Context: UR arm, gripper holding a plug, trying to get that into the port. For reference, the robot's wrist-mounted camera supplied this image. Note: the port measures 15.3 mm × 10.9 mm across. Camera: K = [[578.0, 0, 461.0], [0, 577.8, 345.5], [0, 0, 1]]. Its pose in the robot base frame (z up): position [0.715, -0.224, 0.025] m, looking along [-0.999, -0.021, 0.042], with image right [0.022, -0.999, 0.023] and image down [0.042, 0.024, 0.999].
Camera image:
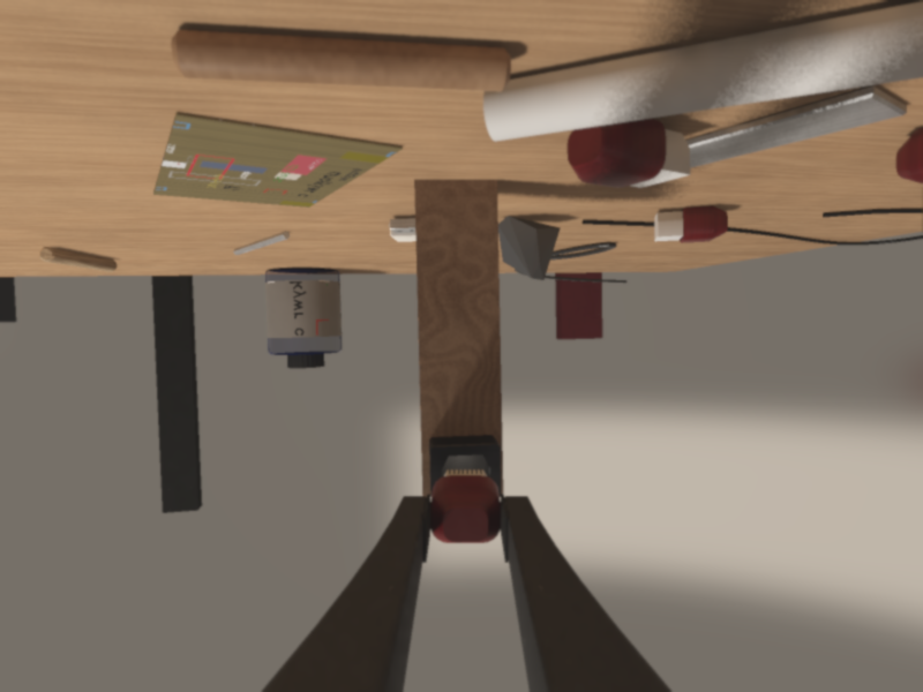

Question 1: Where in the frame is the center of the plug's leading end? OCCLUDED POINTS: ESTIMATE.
(465, 487)

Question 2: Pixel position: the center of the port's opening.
(466, 472)

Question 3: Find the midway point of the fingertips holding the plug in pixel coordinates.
(465, 514)

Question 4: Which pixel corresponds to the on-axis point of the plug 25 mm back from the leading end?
(465, 519)

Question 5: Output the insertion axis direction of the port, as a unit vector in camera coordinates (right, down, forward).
[-0.08, -0.04, 1.00]

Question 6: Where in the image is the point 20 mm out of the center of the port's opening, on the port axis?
(472, 491)

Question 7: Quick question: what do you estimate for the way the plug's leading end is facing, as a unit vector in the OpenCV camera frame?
[0.01, -0.08, 1.00]

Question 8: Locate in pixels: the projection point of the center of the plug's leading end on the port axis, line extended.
(469, 483)

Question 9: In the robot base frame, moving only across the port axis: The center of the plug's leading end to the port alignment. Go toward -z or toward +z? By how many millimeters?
-z, 1 mm

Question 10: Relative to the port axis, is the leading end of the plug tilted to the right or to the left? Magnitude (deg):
Right, 5°

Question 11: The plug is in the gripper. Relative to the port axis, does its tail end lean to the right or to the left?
Left

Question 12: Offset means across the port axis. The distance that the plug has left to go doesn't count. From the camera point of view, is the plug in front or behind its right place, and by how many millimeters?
Behind, 1 mm

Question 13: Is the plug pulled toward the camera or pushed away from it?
pushed

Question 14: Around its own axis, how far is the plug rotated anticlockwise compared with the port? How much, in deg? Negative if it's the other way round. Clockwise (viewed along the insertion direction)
-1

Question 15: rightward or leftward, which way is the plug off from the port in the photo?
leftward

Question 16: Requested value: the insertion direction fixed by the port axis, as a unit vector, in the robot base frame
[-1.00, 0.06, 0.00]

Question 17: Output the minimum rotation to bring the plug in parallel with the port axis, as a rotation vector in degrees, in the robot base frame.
[0, 2, -5]

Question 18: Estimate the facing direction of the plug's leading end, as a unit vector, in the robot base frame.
[-1.00, -0.03, -0.03]
